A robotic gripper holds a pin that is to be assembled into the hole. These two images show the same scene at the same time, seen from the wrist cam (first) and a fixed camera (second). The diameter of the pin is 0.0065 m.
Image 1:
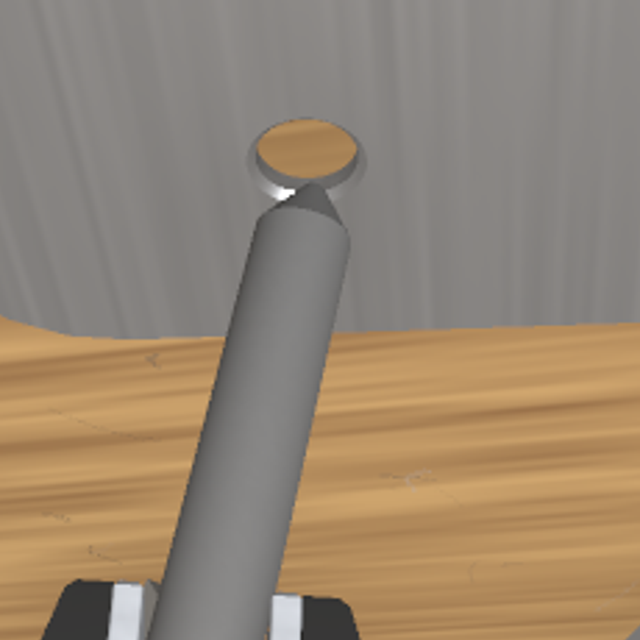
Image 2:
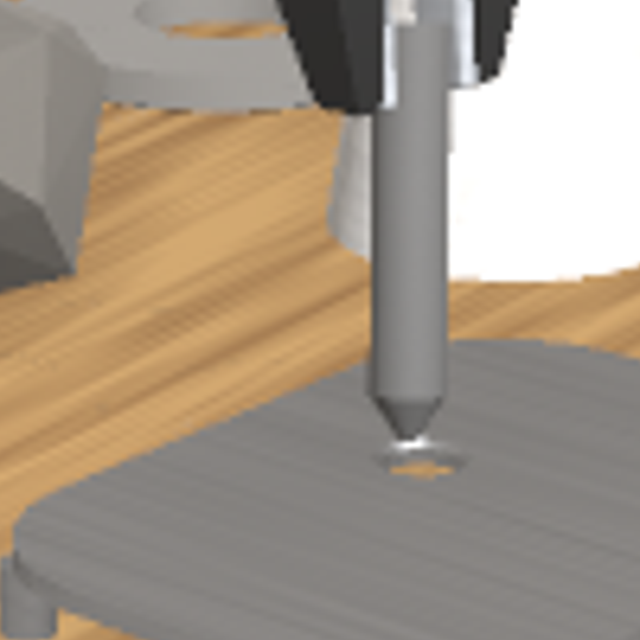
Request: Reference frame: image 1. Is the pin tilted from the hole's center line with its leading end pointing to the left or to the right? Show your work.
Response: Leading end at (314, 188)
30 mm back along its center line: (212, 611)
If it were straight, that would be at (309, 583)
The difference has a component of 98.9 px to the left
At about 17.97 px/mm, that's 98.9 / 17.97 = 5.5 mm
Its rear end leans asin(5.5 / 30) = 11° that way, so its leading end points to the right
=> Right
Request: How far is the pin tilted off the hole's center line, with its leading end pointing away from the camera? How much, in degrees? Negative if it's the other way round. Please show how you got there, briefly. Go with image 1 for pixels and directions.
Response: If it were straight, the pin would be seen about 45° from end-on
It's seen about 56° from end-on
Its rear end leans 56 - 45 = 11° further from the camera, so its leading end points nearer to the camera
=> -11
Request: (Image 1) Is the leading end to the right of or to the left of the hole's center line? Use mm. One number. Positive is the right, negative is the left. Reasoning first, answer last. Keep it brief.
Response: Leading end at (314, 188), hole at (306, 162)
Gap along the axis ≈ 1.4 mm
Pushed straight in, it lands at (314, 174)
Its miss has a component of 8.5 px to the right
Scale that way ≈ 14.54 px/mm
Offset = 8.5 / 14.54 = 0.6 mm
=> 0.6
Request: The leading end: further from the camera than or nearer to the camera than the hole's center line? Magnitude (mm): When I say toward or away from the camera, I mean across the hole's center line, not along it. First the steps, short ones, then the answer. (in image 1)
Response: Image 1: leading end at (314, 188), hole at (306, 162)
Image 2: leading end at (407, 440), hole at (421, 457)
Let g be the gap along the axis, d the offset away from image 1's camera, and s the offset to the right in image 1
s ≈ 0.6 mm
In image 1 it looks 1.7 mm out along the axis: 0.7 g + 0.71 d = 1.7
In image 2 it looks -1.2 mm across the axis (right is positive): -0.72 d - 0.7 s = -1.2
Solving: g = 1.3 mm, d = 1.1 mm
=> 1.1 mm further
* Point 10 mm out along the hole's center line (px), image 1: (304, 272)
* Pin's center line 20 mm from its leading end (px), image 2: (409, 207)
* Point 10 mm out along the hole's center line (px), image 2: (422, 347)
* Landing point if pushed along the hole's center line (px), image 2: (407, 455)
